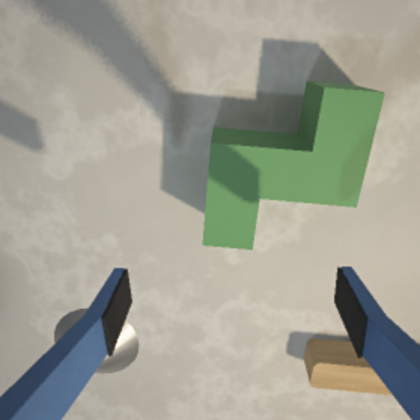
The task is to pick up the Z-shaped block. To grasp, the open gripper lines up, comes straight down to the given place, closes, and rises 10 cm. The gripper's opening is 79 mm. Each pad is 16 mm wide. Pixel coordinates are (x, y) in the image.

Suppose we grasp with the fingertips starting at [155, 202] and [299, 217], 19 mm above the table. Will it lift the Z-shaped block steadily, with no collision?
Yes.
